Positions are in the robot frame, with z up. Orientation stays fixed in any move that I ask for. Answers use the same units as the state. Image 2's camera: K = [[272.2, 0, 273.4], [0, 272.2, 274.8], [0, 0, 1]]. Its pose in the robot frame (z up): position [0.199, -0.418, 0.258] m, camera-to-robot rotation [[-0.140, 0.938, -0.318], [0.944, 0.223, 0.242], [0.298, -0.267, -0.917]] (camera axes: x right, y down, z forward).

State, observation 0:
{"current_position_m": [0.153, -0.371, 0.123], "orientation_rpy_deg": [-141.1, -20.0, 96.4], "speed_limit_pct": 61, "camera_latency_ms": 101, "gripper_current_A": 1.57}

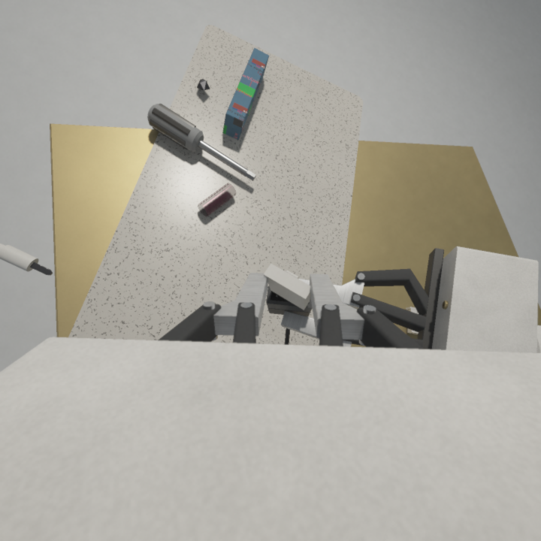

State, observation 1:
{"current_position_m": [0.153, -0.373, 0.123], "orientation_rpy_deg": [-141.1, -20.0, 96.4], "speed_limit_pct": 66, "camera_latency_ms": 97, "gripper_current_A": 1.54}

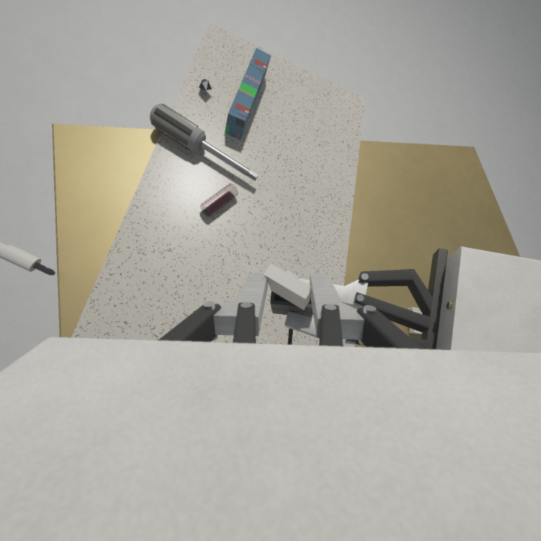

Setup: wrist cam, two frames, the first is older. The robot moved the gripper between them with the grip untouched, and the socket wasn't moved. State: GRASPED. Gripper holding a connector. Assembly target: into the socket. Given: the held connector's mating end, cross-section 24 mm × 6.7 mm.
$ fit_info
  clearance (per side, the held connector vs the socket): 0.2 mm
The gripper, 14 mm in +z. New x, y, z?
[0.153, -0.373, 0.137]
